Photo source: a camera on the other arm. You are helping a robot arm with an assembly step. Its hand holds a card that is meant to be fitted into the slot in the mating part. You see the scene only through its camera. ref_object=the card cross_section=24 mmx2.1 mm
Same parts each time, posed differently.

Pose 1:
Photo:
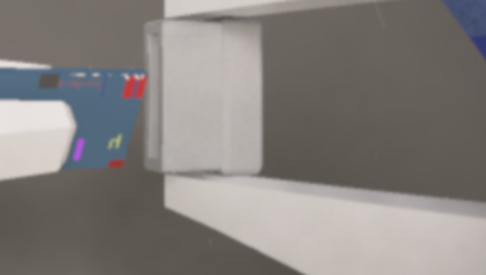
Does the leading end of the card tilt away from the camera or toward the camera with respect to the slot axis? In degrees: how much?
0°

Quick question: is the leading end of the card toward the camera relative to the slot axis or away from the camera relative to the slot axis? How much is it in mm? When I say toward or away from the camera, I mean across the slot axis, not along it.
away, 1.6 mm

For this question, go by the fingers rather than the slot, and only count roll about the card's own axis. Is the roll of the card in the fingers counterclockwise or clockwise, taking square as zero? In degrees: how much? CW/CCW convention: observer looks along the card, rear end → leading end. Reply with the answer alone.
counterclockwise, 8°

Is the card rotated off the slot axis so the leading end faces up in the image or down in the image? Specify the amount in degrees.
0°
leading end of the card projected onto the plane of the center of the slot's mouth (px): (150, 119)
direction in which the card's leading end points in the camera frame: [0.95, 0.00, 0.30]

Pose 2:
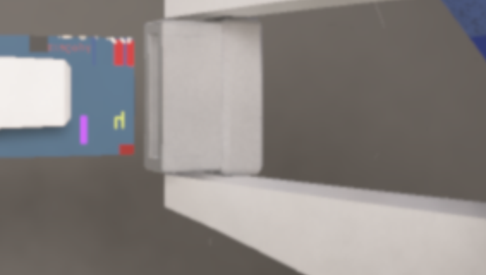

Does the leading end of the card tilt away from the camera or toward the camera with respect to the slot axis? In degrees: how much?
0°

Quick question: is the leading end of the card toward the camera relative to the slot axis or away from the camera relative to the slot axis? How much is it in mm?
0.0 mm

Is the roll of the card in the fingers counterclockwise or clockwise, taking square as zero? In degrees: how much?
0°

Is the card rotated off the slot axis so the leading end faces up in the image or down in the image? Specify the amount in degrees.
0°
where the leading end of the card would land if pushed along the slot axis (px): (153, 96)
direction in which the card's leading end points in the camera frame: [0.95, 0.00, 0.30]

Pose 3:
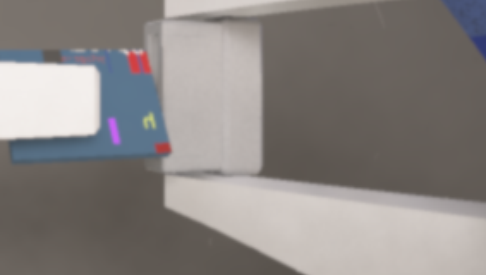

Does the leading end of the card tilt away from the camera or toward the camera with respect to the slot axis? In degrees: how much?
toward, 2°

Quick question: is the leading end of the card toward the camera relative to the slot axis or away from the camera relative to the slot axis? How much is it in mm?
toward, 5.5 mm

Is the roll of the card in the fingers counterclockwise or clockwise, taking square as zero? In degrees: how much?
counterclockwise, 31°

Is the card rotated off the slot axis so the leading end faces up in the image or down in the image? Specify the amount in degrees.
up, 1°
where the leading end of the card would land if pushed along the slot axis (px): (165, 101)
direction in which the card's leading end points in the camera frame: [0.96, -0.02, 0.27]

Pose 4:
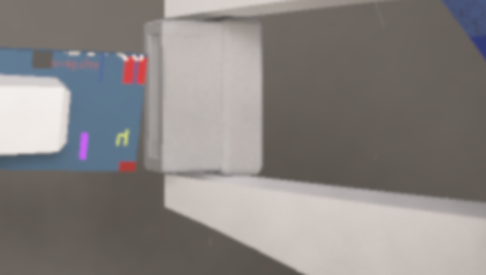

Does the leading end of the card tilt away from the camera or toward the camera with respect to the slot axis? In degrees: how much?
toward, 7°

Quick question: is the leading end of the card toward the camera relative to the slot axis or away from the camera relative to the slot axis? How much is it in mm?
toward, 6.5 mm

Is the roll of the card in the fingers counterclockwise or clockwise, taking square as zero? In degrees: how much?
0°

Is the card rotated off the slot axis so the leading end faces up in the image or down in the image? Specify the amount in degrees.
down, 2°
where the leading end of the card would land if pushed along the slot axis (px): (167, 112)
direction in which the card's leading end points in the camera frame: [0.98, 0.03, 0.17]

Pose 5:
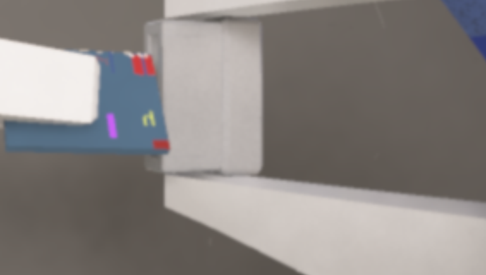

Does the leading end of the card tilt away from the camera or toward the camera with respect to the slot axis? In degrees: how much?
toward, 7°

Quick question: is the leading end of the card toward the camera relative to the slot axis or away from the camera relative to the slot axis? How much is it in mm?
toward, 6.0 mm

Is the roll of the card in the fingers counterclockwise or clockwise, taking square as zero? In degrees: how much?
counterclockwise, 30°

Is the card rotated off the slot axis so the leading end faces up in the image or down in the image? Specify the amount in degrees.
down, 2°
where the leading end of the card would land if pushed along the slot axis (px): (166, 102)
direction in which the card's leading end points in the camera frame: [0.98, 0.04, 0.17]

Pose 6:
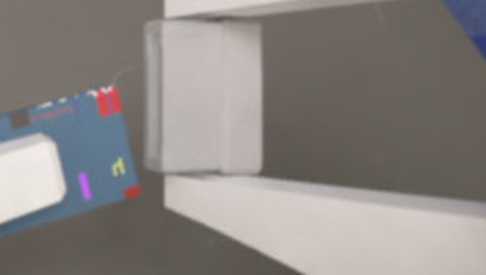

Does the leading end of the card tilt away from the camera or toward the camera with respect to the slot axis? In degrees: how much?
toward, 8°

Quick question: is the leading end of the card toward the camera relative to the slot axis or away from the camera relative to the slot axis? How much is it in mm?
away, 0.8 mm

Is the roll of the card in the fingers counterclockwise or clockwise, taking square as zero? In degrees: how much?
counterclockwise, 4°

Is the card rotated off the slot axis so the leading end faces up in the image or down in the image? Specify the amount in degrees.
up, 15°
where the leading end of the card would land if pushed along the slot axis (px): (152, 138)
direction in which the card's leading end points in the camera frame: [0.95, -0.26, 0.16]
